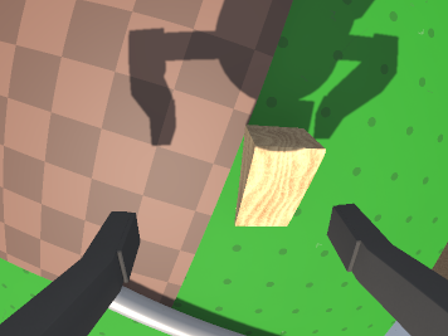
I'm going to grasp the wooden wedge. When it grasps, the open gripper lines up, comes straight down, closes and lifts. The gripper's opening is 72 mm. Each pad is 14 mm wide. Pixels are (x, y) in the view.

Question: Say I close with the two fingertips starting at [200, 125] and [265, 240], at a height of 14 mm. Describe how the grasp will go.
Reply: It slips out of the fingers as they lift.
